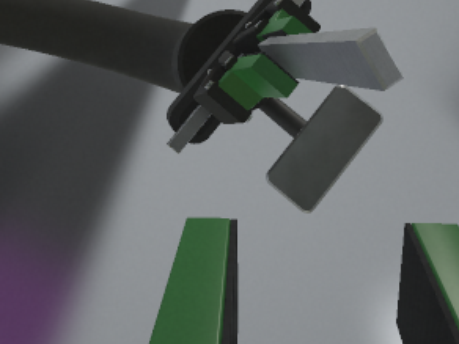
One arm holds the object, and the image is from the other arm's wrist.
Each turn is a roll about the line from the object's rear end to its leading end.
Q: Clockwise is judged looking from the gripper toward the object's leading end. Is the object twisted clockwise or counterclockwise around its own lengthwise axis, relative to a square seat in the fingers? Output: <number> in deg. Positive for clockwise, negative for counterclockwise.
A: -18
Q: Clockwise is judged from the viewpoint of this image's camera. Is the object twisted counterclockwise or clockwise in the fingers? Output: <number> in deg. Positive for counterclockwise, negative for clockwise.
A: -18
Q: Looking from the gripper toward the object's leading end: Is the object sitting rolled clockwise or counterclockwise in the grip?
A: counterclockwise
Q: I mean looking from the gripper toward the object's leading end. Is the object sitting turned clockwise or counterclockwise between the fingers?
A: counterclockwise
